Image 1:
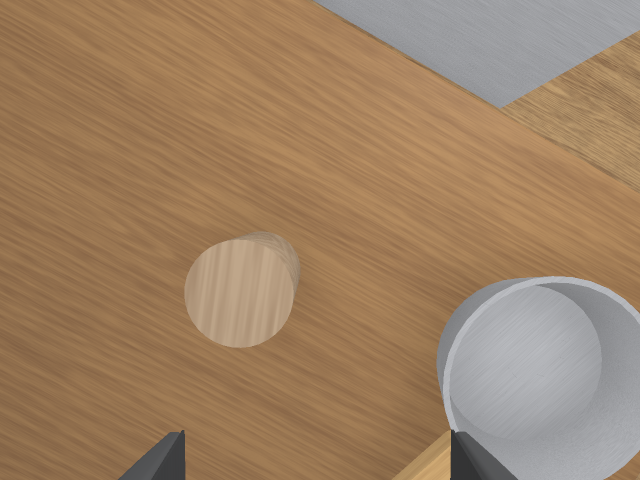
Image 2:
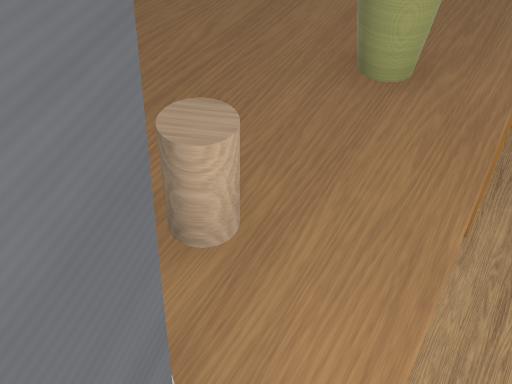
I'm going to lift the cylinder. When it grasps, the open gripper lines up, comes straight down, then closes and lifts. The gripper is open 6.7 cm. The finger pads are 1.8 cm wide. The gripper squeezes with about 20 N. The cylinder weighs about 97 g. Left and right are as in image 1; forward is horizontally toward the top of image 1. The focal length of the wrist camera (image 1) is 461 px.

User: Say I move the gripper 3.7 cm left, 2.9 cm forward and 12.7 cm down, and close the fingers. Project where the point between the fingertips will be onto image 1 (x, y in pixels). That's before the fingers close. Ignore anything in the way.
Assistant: (248, 277)

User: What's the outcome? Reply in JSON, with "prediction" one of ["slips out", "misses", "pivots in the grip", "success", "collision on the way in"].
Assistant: {"prediction": "success"}

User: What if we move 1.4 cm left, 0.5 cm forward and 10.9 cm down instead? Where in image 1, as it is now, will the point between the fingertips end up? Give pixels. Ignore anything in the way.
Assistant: (290, 331)
